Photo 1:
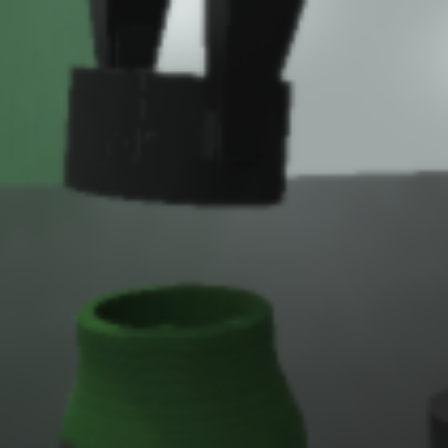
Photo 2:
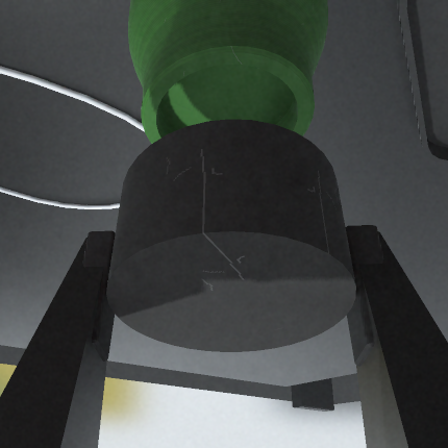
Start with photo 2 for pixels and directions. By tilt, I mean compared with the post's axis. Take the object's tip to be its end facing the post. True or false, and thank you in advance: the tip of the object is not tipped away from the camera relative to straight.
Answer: False
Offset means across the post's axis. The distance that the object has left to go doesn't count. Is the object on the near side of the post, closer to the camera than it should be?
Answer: Yes
